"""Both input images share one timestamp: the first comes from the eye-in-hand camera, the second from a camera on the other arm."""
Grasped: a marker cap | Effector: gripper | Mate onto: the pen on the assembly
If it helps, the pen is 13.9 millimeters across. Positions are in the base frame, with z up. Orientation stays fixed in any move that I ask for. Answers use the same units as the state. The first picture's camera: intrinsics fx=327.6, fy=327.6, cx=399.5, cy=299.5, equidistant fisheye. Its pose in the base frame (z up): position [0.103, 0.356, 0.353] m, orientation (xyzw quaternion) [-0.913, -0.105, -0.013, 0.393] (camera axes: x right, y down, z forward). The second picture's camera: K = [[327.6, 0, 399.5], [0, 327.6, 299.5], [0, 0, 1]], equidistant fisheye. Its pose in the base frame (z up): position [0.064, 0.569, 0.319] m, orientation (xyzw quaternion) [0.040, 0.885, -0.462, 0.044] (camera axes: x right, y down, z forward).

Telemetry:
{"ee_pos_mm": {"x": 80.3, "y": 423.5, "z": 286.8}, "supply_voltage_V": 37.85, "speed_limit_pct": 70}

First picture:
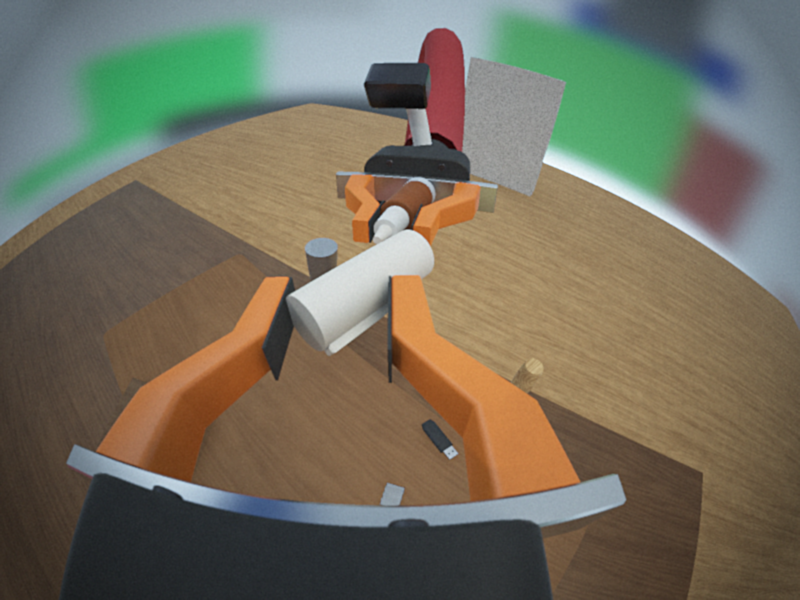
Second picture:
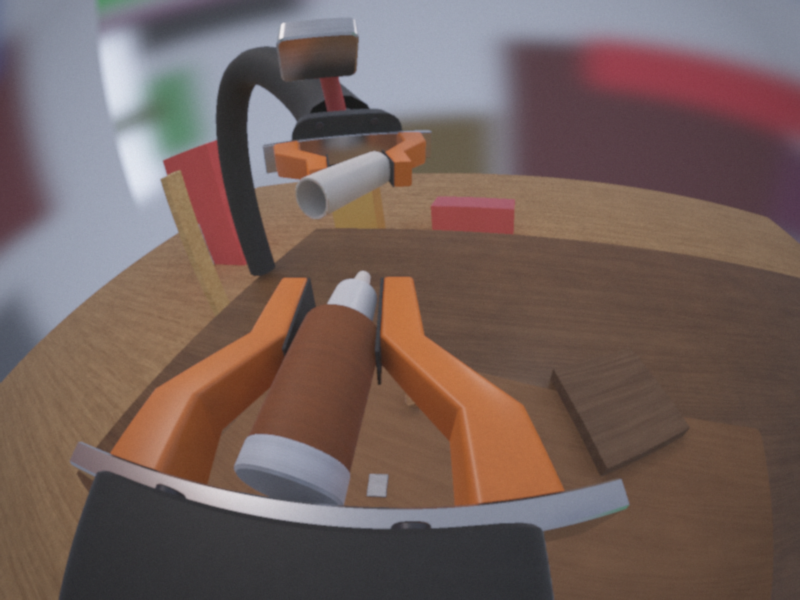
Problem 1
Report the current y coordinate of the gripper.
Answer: 423.5 mm

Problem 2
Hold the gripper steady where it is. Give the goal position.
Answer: {"x": 80.3, "y": 423.5, "z": 286.8}

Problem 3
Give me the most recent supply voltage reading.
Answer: 37.85 V

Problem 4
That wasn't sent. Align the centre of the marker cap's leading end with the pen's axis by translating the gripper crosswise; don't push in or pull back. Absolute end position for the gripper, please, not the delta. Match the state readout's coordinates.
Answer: {"x": 55.8, "y": 426.9, "z": 269.0}
